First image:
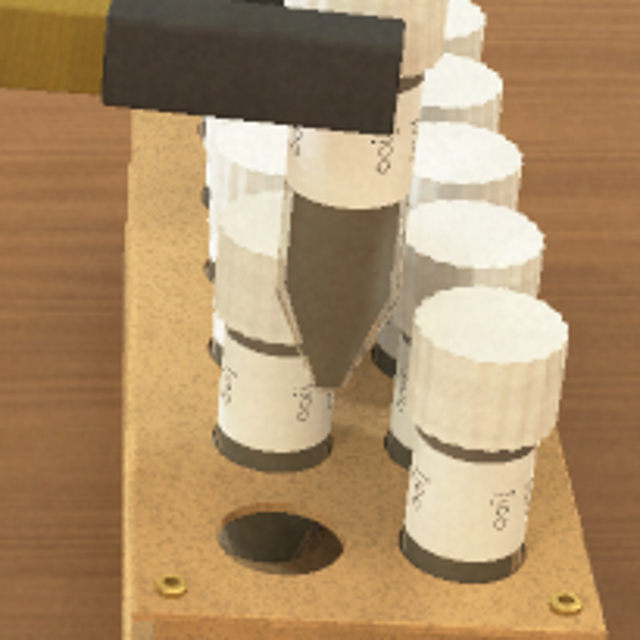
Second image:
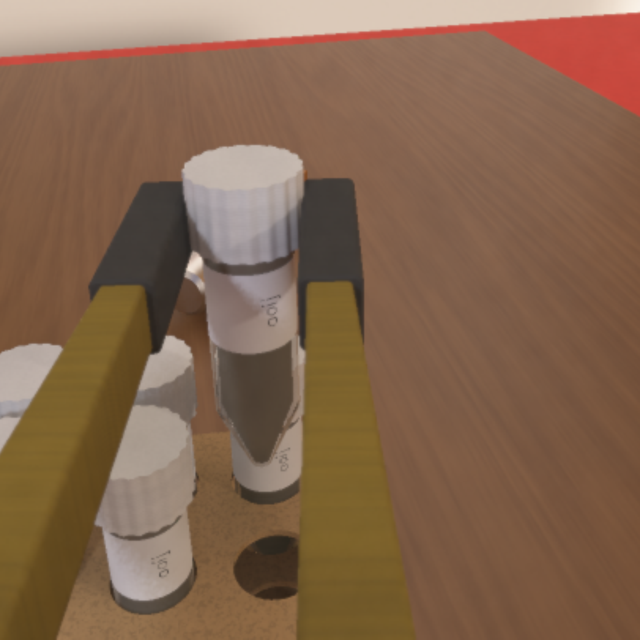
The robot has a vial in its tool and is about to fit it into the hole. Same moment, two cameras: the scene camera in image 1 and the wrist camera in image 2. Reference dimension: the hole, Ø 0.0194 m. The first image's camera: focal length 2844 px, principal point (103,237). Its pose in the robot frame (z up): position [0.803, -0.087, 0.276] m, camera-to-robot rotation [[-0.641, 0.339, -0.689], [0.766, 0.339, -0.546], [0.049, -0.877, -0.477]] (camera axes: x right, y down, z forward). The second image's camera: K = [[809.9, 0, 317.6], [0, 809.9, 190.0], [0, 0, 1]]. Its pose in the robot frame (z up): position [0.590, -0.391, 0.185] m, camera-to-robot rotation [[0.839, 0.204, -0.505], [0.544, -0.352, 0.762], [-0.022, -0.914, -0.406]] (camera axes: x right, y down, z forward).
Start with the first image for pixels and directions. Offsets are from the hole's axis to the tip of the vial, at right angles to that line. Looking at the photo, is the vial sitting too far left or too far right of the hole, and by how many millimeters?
Too far right, 4.7 mm
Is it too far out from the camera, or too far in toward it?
Too far out from the camera, 2.1 mm.
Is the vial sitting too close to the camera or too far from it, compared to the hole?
Too far
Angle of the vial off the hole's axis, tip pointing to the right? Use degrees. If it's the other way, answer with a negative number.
0
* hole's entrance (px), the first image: (280,538)
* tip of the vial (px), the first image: (327,386)
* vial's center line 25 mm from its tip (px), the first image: (342,237)
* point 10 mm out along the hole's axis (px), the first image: (285,482)
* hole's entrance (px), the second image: (275,563)
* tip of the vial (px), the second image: (261,459)
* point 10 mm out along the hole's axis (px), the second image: (273,530)
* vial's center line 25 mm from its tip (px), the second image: (255,366)
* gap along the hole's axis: 26.1 mm
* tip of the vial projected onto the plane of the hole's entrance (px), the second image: (267,546)
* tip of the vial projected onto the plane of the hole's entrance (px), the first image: (312,533)
